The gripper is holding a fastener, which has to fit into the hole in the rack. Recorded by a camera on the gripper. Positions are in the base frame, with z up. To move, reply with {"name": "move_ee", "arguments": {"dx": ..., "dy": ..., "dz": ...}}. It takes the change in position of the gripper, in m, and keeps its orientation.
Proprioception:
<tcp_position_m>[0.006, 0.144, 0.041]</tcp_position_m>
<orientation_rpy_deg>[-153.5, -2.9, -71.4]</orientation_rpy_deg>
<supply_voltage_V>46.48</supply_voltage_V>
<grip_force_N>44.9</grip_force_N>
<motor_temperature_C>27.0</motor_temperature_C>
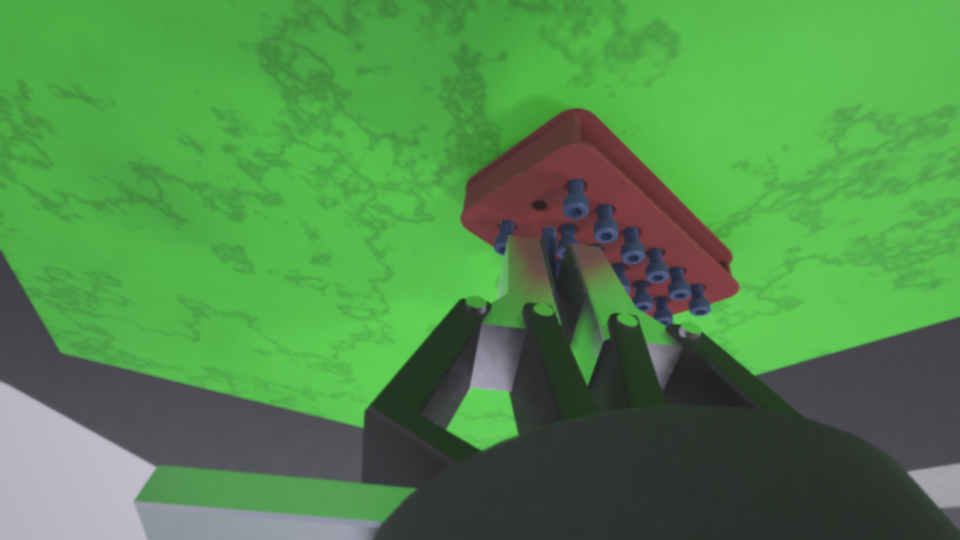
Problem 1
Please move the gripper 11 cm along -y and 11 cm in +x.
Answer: {"name": "move_ee", "arguments": {"dx": 0.110, "dy": -0.110, "dz": 0.000}}
